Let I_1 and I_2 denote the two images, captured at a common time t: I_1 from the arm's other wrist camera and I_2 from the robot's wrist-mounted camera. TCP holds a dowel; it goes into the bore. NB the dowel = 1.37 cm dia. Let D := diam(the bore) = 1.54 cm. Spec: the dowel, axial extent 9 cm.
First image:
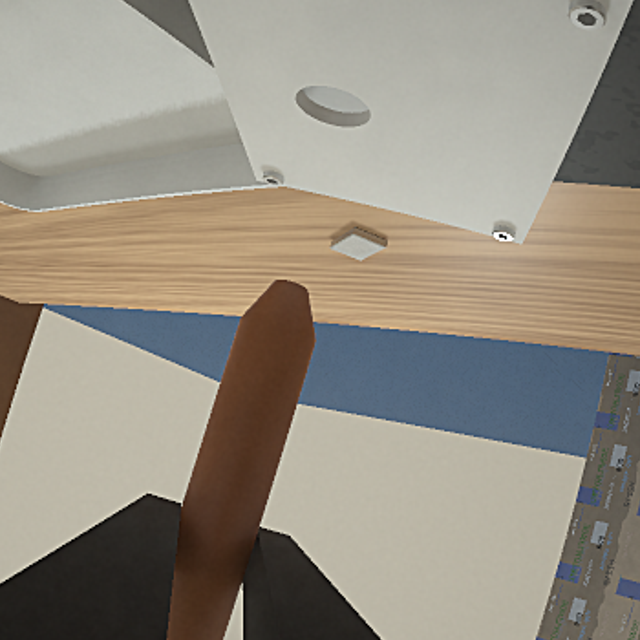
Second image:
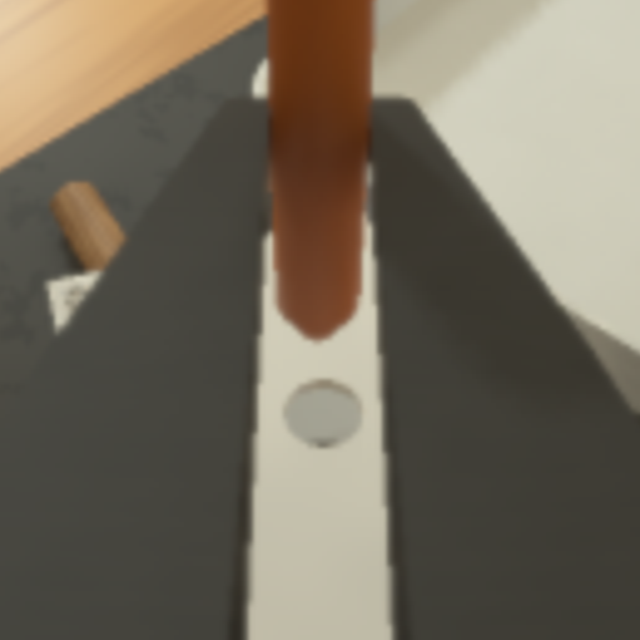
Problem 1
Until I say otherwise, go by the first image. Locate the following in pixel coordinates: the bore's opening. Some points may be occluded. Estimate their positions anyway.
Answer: (333, 107)
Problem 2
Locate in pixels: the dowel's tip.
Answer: (291, 286)
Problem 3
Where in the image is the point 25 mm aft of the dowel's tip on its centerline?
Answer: (249, 422)
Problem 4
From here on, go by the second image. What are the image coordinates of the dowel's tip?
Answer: (317, 326)
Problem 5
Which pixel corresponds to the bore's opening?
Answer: (323, 412)
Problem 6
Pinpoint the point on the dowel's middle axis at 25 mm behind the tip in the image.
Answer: (318, 232)
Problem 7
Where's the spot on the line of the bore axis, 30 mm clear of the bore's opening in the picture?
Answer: (323, 325)
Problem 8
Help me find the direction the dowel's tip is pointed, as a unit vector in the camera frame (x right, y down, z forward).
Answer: [-0.01, 0.73, 0.68]
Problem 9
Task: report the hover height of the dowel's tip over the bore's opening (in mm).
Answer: 40.4
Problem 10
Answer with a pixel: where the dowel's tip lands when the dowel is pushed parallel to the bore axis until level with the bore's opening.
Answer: (317, 445)
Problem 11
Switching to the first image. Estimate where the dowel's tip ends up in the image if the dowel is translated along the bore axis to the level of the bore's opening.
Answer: (346, 92)
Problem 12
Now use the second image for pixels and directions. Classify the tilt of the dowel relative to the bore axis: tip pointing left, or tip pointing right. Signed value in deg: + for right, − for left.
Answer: 0
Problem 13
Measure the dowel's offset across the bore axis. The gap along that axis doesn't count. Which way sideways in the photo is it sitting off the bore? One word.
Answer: left
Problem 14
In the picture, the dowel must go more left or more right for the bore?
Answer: More right
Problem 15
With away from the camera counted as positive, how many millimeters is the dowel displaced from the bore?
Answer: -7.4 mm
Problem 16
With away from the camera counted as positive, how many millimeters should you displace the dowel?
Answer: 7.4 mm
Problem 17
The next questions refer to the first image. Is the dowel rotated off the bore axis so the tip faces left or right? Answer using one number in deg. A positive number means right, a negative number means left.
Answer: 0
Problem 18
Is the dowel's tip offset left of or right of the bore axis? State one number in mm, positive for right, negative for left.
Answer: 1.8
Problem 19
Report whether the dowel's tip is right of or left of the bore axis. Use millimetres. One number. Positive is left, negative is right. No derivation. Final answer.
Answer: -1.8
